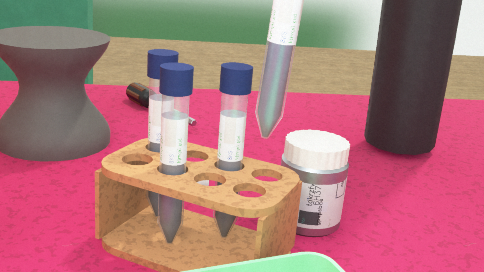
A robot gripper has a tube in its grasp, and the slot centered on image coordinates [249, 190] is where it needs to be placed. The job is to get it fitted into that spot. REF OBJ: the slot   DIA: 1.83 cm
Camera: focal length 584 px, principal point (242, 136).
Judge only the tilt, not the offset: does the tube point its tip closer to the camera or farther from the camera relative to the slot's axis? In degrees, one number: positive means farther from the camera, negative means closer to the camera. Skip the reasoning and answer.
1
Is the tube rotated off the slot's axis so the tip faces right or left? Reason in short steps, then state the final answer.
Tip at (264, 137)
50 mm back along its center line: (280, 50)
If it were straight, that would be at (273, 48)
The difference has a component of 6.4 px right
At about 1.9 px/mm, that's 6.4 / 1.9 = 3.4 mm
Its rear end leans asin(3.4 / 50) = 4° that way, so its tip points left
Final answer: Left
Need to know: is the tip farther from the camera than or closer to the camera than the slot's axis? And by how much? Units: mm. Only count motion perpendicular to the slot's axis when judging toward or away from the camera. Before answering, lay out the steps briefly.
Tip at (264, 137), slot at (249, 190)
Gap along the axis ≈ 26.2 mm
Pushed straight in, it lands at (260, 180)
Its miss has a component of 10.9 px farther from the camera
Scale that way ≈ 0.74 px/mm
Offset = 10.9 / 0.74 = 14.7 mm
Final answer: Farther, 14.7 mm
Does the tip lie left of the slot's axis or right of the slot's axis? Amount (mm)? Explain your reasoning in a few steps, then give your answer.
Tip at (264, 137), slot at (249, 190)
Gap along the axis ≈ 26.2 mm
Pushed straight in, it lands at (260, 180)
Its miss has a component of 10.2 px right
Scale that way ≈ 1.78 px/mm
Offset = 10.2 / 1.78 = 5.7 mm
Final answer: Right, 5.7 mm
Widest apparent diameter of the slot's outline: 33 px
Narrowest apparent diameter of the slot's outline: 14 px
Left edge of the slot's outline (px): (232, 188)
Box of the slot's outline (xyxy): [232, 183, 266, 197]
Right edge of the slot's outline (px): (266, 191)
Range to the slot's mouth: 32.3 cm
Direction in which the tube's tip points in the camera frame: [-0.15, 0.92, 0.36]
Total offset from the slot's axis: 15.8 mm
